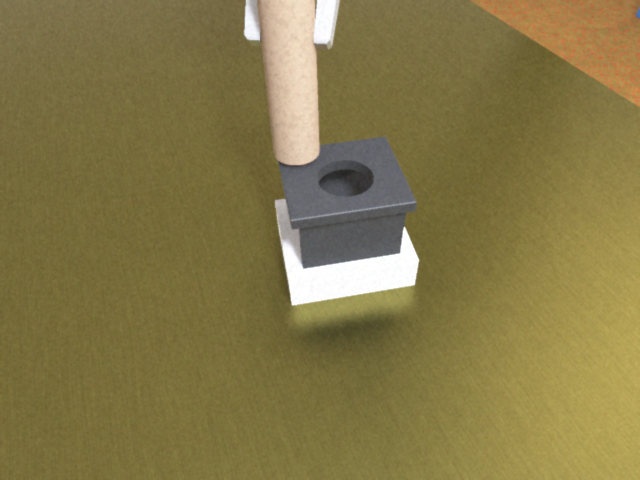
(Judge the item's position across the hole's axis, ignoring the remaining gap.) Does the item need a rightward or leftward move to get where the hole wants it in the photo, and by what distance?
Rightward, 22.4 mm

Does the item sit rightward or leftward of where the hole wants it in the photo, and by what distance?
Leftward, 22.4 mm

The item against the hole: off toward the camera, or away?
away

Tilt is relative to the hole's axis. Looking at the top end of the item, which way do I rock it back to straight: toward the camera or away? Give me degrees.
Toward the camera, 2°

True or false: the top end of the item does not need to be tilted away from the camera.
True

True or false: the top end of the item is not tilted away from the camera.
False
